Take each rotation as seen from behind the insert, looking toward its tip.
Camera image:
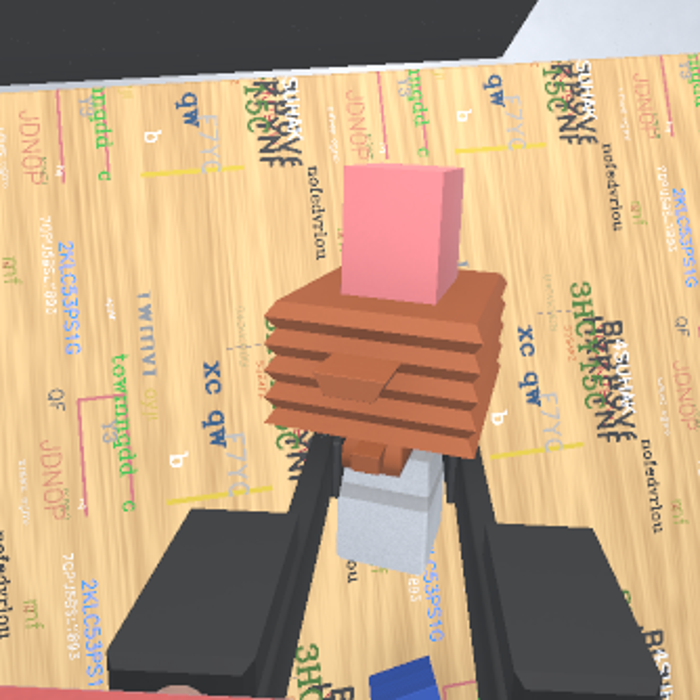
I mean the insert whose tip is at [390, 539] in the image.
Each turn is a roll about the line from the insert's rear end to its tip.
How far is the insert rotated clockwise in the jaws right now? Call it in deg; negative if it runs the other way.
14
